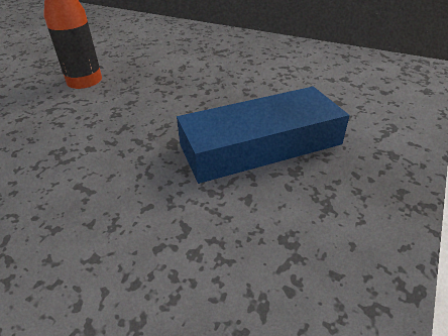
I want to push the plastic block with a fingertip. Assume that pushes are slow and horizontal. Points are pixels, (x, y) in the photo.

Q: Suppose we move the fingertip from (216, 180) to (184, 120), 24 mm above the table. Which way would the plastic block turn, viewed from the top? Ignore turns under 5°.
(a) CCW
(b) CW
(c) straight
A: b
